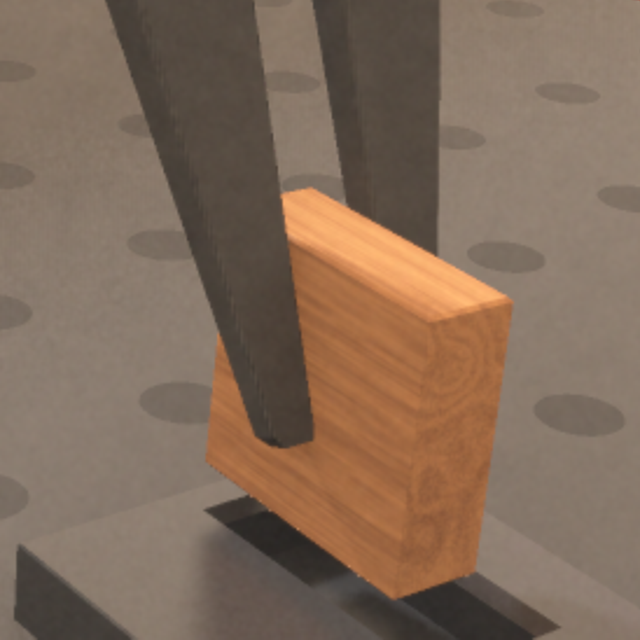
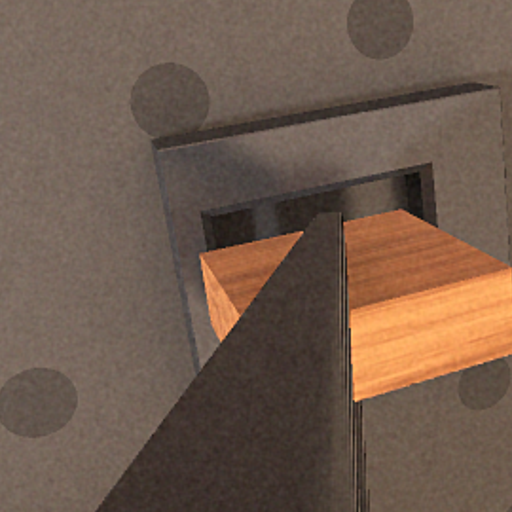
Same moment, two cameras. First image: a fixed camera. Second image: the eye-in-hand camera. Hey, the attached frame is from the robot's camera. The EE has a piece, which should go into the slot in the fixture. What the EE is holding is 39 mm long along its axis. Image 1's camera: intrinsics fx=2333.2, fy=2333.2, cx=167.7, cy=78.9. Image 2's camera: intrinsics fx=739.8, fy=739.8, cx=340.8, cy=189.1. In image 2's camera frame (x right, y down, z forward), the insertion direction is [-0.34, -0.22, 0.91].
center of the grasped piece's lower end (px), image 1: (334, 518)
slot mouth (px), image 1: (375, 566)
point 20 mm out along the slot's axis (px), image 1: (388, 431)
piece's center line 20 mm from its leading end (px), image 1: (350, 383)
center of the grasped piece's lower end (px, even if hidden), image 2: (308, 264)
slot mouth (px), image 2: (328, 238)
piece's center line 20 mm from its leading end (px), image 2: (347, 300)
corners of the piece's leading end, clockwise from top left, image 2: (202, 255), (398, 211), (403, 272), (213, 320)
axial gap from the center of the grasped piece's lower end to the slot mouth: 4.9 mm
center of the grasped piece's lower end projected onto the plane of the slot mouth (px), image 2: (301, 256)
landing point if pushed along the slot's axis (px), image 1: (331, 550)

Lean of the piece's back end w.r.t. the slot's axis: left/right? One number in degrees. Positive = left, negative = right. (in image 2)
-0.8

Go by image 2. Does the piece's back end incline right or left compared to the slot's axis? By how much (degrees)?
right, 0.8°

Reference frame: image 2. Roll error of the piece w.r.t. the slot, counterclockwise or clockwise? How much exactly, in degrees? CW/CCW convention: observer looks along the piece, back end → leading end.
clockwise, 0.9°

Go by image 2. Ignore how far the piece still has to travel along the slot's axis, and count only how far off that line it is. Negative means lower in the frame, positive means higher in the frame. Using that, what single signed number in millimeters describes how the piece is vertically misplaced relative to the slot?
-3.2 mm

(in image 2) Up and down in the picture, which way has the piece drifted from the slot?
Down

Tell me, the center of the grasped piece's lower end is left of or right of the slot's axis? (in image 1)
left

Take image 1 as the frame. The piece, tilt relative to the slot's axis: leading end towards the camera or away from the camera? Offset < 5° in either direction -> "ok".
ok

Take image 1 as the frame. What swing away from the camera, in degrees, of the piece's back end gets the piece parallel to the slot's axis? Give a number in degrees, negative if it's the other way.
0.0
